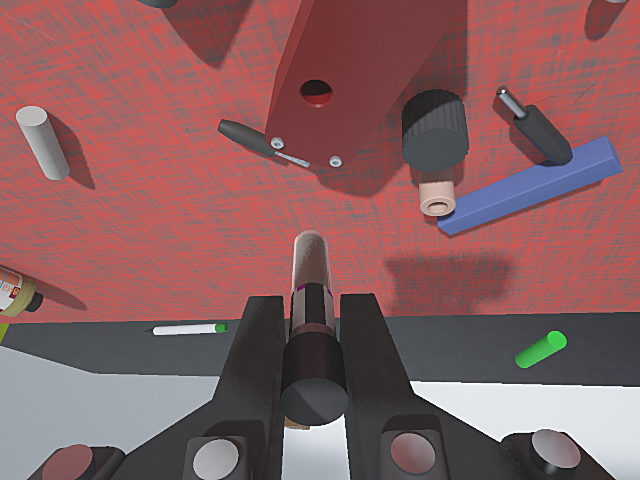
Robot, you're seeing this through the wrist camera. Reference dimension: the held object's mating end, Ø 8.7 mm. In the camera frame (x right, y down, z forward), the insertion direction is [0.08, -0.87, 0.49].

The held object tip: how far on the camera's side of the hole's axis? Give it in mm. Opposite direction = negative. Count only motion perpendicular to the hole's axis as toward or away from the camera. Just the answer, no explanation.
-8.1
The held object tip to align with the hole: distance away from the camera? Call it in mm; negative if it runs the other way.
-8.1
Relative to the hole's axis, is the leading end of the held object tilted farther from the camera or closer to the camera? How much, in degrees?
farther, 34°
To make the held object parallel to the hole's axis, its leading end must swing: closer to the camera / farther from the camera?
closer
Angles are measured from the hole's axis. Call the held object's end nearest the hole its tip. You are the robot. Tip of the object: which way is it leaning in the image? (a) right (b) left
b
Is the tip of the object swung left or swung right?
It's swung left.
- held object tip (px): [310, 243]
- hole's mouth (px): [316, 93]
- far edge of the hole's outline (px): [315, 105]
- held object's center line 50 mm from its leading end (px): [313, 393]
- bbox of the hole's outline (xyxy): [300, 81, 331, 105]
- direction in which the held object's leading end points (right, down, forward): [-0.03, -0.46, 0.89]
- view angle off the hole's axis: 41°
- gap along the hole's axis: 46.8 mm
